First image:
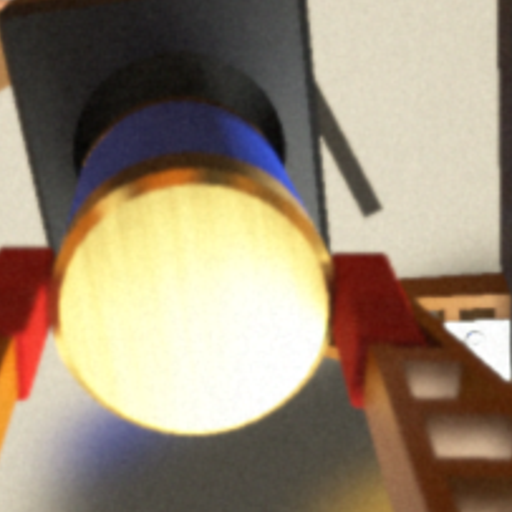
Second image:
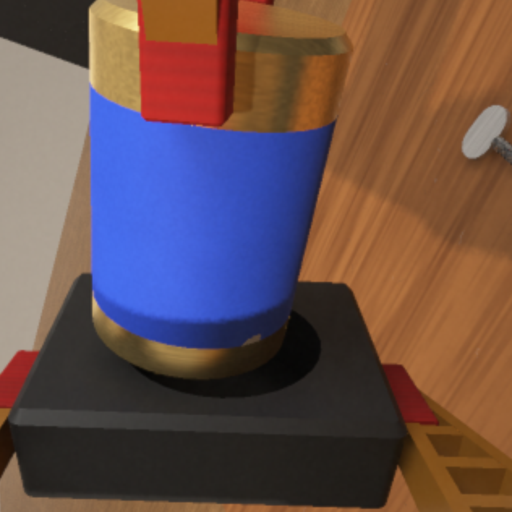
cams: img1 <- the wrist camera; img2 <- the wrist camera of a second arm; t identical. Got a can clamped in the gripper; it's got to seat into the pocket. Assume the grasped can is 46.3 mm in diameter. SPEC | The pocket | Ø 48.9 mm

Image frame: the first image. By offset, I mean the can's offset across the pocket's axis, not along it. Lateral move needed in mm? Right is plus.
-1 mm
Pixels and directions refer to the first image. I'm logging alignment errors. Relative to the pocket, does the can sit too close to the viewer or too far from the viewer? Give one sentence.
It sits too far from the viewer.
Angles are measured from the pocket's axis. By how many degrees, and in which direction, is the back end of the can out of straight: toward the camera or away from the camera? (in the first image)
6°, toward the camera
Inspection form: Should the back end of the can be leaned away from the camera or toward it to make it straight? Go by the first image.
The back end should be leaned 6° away from the camera.
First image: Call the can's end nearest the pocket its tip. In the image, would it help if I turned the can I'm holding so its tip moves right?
Yes
